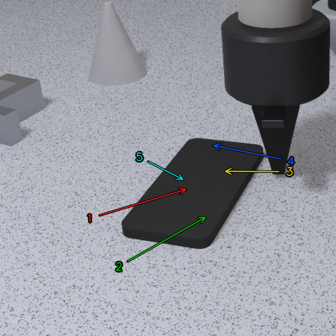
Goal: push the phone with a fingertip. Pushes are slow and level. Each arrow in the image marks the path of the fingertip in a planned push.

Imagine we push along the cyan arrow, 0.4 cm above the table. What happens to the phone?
It slides along with almost no turn.
